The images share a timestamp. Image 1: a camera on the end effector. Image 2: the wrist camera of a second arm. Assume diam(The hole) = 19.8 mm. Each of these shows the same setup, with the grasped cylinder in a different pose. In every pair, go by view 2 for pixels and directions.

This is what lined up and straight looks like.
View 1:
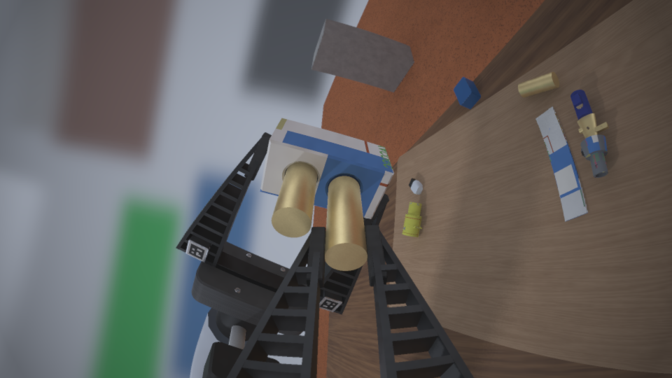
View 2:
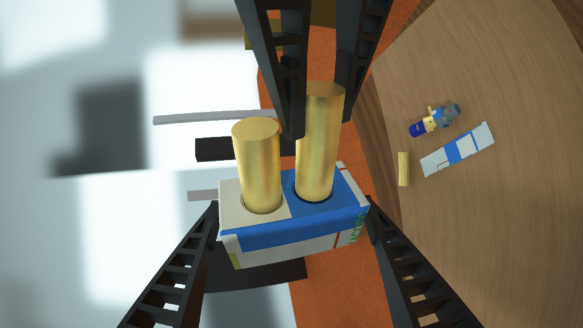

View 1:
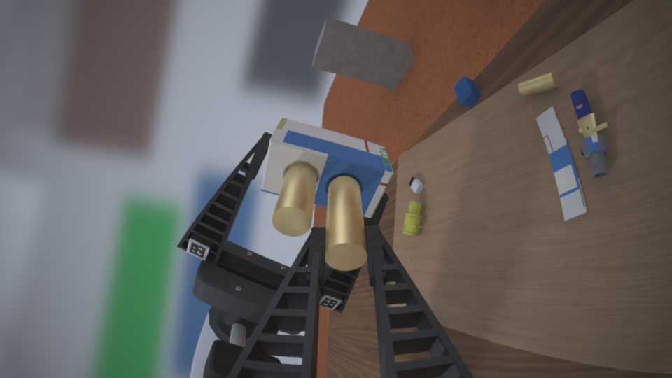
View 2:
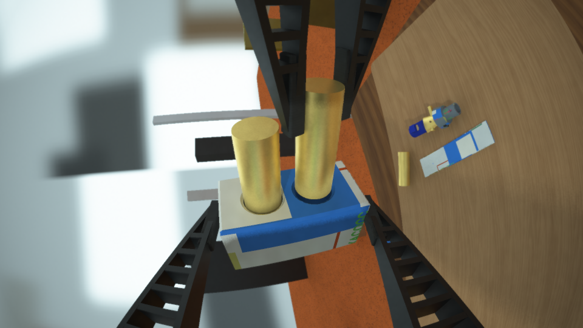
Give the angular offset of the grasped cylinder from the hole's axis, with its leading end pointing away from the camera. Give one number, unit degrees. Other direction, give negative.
0
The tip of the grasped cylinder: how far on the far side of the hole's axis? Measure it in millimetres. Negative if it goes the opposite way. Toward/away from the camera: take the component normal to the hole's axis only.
0.2
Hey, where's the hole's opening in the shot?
(313, 187)
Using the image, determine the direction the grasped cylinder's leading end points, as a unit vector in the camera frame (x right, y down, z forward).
[0.00, 0.78, 0.63]
